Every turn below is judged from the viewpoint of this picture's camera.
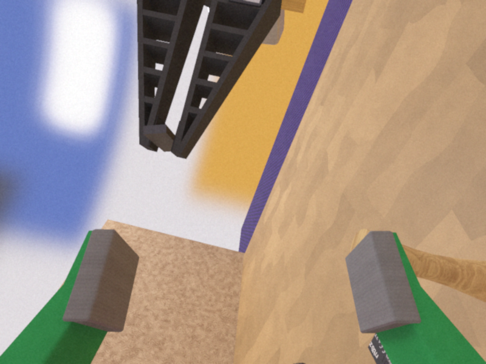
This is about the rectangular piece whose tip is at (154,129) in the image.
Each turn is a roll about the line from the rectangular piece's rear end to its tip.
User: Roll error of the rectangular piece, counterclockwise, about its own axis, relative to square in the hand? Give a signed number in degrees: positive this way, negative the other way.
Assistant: 18
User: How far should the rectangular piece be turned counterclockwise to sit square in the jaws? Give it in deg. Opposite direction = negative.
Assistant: -18
